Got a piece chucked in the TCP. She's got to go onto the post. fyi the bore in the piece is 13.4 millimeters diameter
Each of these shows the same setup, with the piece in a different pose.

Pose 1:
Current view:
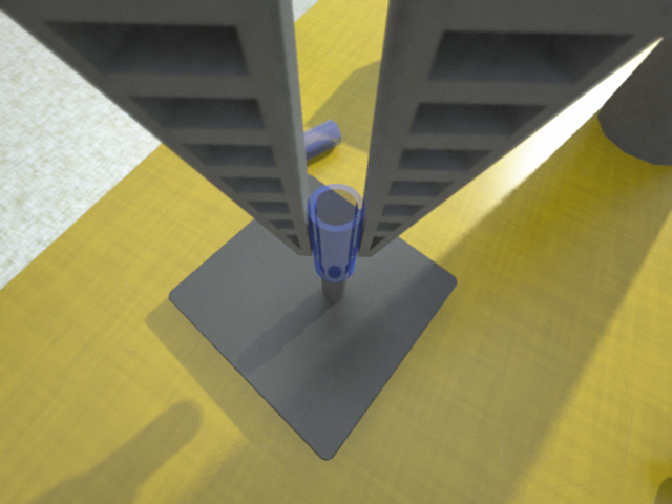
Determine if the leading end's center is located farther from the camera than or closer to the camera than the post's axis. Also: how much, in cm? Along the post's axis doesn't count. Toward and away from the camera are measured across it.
0.00 cm
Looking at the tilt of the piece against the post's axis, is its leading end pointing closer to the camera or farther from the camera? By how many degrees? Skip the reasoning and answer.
0°
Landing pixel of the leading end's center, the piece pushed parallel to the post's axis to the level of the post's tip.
(334, 272)
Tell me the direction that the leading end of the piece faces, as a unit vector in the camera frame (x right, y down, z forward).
[-0.01, 0.44, 0.90]

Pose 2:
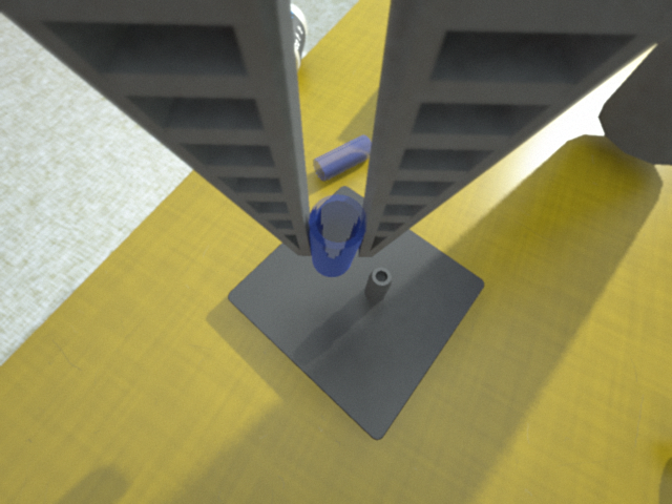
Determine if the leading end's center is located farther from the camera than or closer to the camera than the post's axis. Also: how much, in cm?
closer, 0.81 cm
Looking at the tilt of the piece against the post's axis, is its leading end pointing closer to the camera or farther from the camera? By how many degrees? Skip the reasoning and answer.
farther, 9°
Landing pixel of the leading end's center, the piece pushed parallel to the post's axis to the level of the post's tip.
(331, 280)
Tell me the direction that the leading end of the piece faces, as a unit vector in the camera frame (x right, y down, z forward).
[-0.06, 0.27, 0.96]

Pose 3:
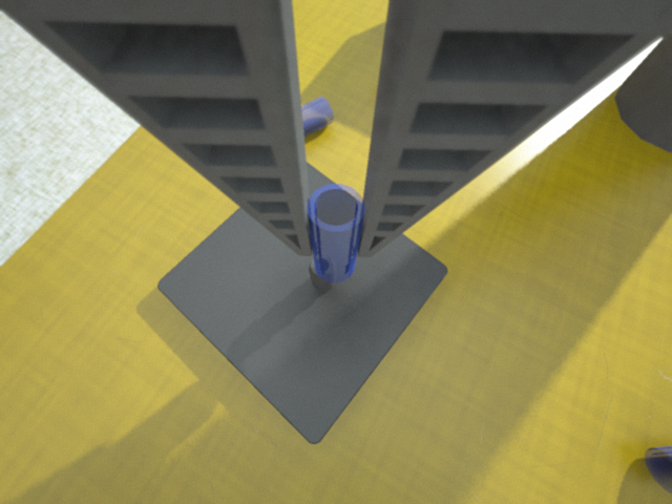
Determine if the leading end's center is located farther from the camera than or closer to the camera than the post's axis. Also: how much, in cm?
closer, 0.19 cm
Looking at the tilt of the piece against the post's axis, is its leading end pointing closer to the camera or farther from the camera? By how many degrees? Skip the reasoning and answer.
closer, 6°
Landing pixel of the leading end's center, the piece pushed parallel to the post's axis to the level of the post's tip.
(334, 268)
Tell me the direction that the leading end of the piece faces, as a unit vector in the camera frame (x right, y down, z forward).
[-0.01, 0.44, 0.90]
